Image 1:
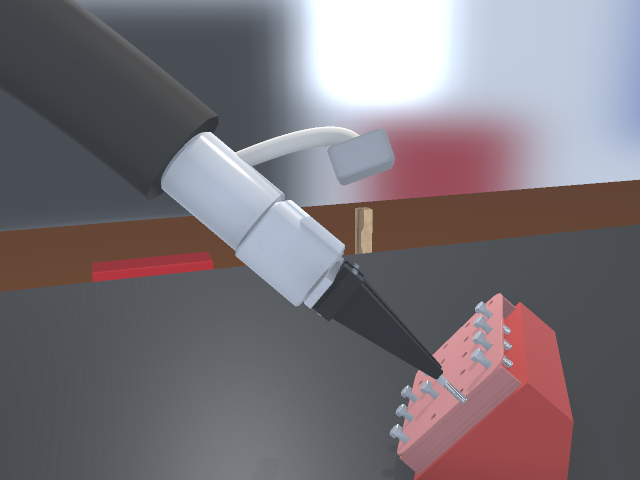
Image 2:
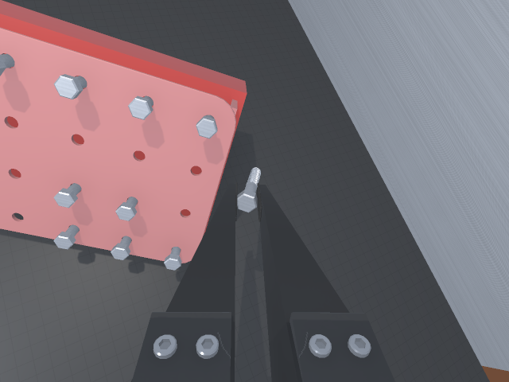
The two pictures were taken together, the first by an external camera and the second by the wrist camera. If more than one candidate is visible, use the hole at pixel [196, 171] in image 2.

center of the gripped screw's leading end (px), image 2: x=256, y=171
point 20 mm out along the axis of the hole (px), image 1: x=440, y=374
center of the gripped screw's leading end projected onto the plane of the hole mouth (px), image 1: x=468, y=404
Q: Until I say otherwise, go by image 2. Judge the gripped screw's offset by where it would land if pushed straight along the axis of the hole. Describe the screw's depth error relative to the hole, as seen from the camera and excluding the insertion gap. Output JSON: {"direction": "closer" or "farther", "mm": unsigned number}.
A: {"direction": "closer", "mm": 4}
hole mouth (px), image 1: x=460, y=391
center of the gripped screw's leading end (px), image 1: x=465, y=401
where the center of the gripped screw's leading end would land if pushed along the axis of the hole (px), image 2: x=255, y=169
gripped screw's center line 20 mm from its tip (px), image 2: x=251, y=188
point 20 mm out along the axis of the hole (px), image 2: x=191, y=187
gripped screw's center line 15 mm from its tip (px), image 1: x=448, y=386
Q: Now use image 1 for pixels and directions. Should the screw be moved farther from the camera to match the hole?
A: Yes
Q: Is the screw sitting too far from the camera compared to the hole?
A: No
